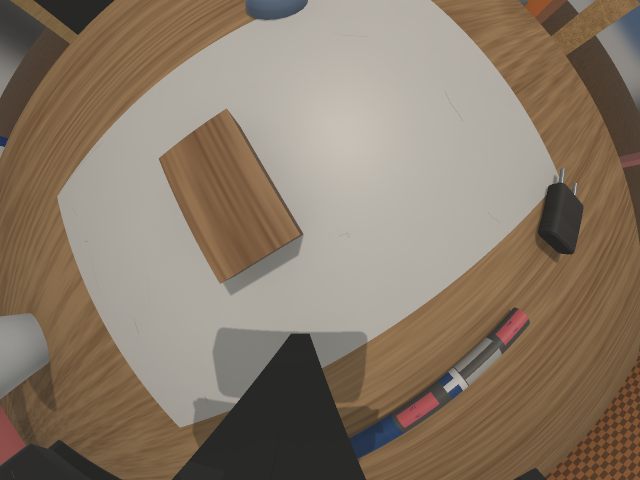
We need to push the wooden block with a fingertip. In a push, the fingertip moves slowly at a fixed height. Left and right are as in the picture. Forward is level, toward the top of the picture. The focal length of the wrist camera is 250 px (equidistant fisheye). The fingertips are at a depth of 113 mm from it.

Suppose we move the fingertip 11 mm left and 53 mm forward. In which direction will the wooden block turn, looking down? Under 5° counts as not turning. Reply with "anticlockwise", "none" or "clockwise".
anticlockwise

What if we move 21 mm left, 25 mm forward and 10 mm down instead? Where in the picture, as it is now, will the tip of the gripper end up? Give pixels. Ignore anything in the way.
(259, 285)
